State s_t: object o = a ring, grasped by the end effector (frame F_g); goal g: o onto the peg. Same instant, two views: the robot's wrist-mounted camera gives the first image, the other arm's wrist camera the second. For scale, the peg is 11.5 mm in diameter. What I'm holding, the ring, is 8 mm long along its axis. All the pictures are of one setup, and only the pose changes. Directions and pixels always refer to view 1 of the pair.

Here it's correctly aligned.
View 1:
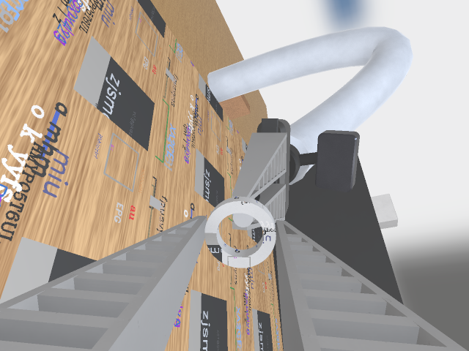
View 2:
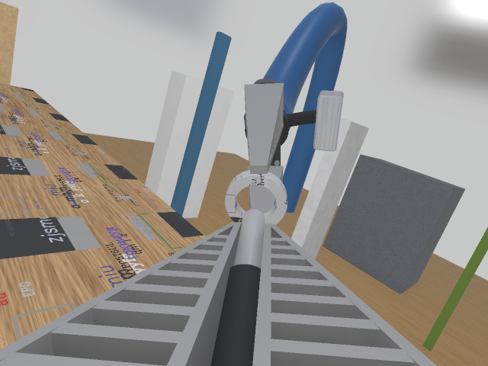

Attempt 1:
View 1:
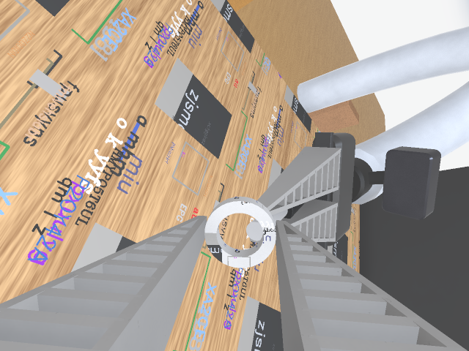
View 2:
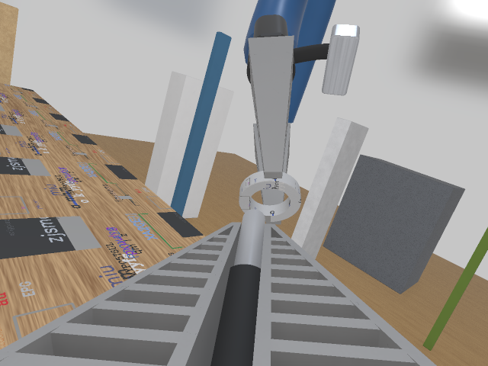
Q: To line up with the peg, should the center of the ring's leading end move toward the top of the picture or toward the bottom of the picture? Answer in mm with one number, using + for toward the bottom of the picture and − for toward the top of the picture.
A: +7.8
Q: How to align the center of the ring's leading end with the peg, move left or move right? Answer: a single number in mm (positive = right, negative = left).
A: +0.4
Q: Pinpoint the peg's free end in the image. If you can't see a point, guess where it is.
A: (255, 231)
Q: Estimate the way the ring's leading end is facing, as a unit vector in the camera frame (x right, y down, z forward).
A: [0.09, -0.21, 0.97]

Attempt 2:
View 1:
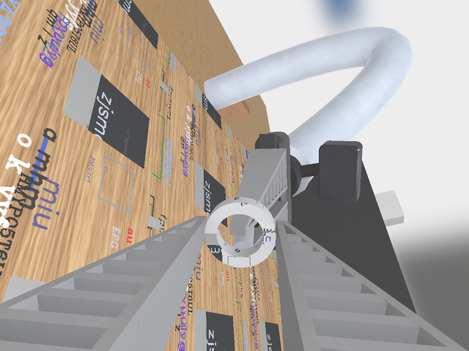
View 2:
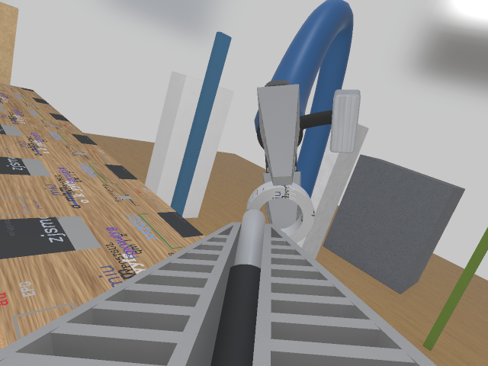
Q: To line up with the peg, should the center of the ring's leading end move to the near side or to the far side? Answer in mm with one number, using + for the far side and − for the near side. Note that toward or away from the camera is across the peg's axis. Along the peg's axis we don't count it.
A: +13.3
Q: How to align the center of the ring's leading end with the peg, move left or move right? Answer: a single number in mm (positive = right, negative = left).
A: +2.2
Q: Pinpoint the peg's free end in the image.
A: (241, 251)
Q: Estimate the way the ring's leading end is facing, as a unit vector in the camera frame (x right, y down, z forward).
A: [0.10, -0.26, 0.96]

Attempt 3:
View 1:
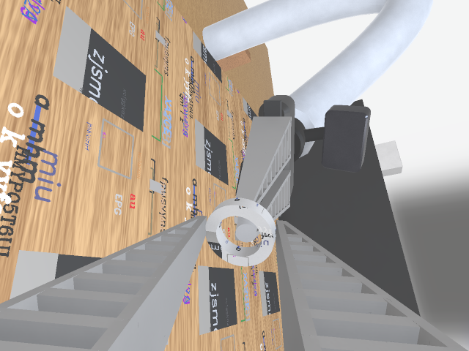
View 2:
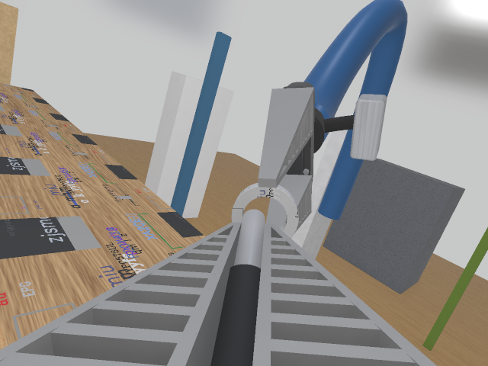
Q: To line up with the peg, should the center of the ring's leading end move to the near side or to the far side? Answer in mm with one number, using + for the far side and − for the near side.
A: +5.2
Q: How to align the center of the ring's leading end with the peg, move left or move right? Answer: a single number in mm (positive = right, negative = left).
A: +2.1
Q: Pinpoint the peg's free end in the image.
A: (246, 233)
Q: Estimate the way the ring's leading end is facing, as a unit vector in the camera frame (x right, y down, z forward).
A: [0.28, -0.36, 0.89]

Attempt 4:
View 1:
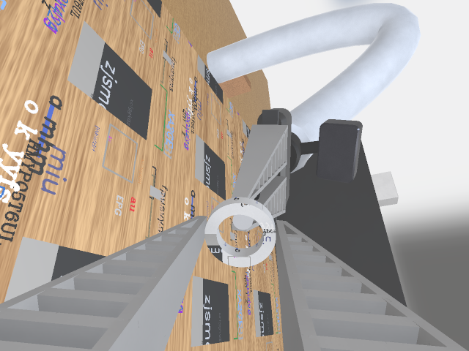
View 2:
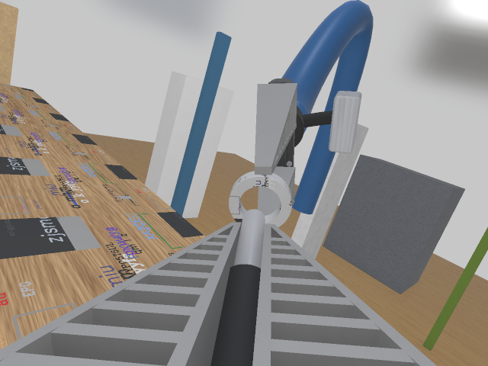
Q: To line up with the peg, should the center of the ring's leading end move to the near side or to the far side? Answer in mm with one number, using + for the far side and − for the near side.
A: +2.4
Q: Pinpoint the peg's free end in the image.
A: (242, 220)
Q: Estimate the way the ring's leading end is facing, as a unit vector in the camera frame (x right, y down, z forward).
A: [0.09, -0.29, 0.95]

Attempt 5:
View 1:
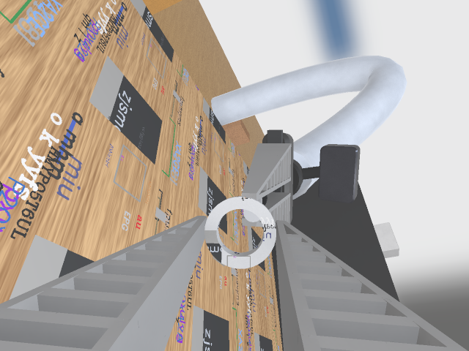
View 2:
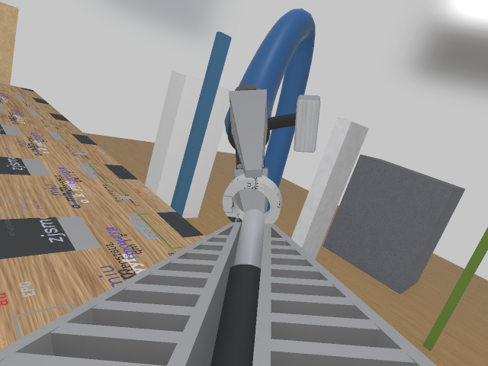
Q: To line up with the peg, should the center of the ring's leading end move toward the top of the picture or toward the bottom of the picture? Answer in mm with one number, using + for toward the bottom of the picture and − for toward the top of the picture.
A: -3.4
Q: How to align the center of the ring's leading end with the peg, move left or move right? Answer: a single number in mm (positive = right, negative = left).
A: +5.7
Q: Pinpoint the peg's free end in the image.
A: (253, 212)
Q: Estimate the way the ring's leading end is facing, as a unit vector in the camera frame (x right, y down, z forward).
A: [0.06, 0.02, 1.00]
